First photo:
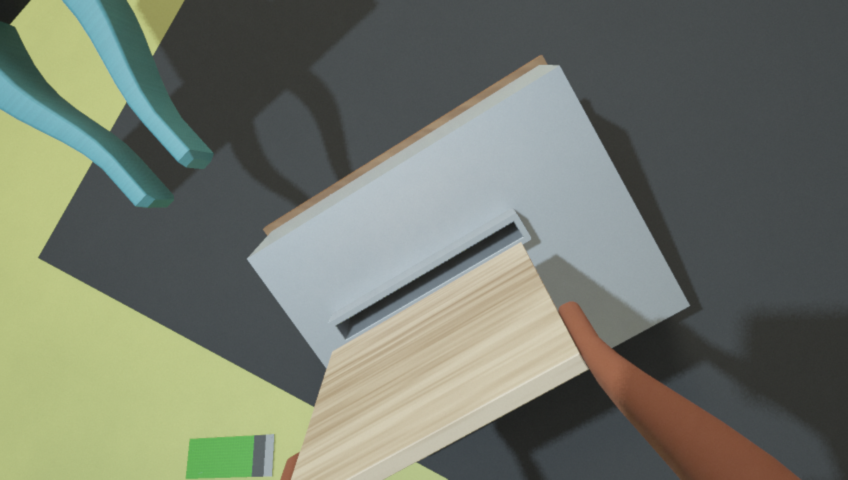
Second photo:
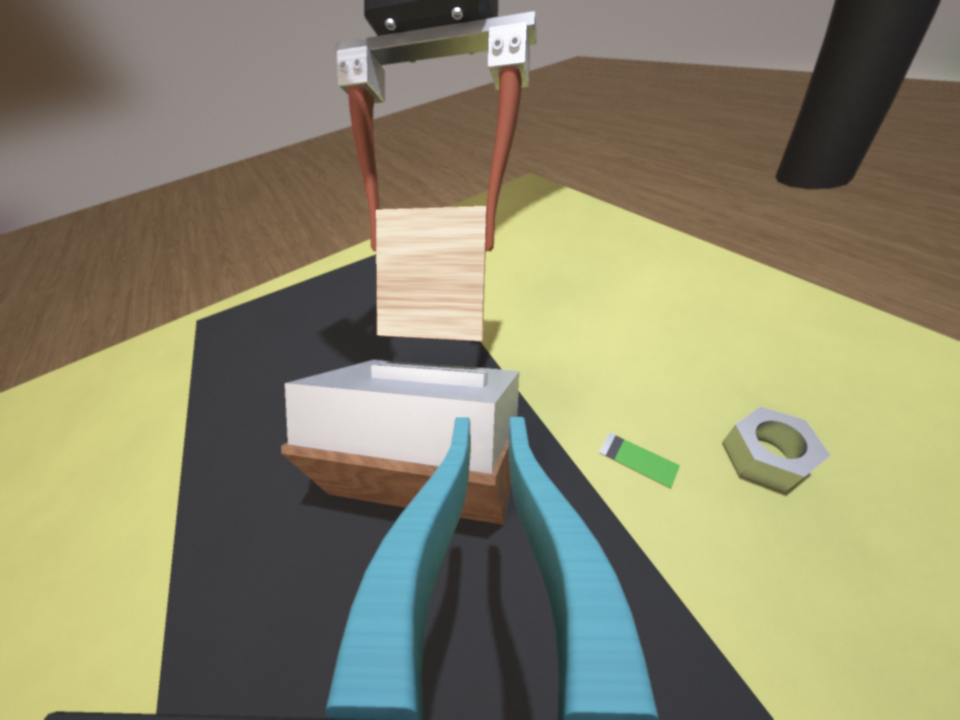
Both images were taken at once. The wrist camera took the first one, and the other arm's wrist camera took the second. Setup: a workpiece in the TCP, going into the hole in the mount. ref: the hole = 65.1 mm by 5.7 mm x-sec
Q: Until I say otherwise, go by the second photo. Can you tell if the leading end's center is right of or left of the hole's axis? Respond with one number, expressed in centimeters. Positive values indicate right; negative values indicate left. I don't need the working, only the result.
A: 0.00

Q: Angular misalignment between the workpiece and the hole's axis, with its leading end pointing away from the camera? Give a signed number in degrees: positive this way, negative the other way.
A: 0
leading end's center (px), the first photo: [427, 303]
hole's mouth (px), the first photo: [427, 282]
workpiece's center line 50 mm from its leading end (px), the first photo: [428, 389]
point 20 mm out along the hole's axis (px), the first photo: [427, 305]
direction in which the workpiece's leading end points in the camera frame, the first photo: [0.00, -0.27, 0.96]
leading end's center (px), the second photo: [428, 337]
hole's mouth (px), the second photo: [428, 368]
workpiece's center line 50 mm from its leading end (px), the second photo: [429, 247]
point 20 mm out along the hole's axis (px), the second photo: [428, 333]
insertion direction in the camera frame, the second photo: [-0.03, 0.99, 0.15]
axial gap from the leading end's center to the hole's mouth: 1.77 cm
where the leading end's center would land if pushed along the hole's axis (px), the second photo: [428, 368]
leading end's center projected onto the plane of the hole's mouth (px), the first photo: [427, 282]
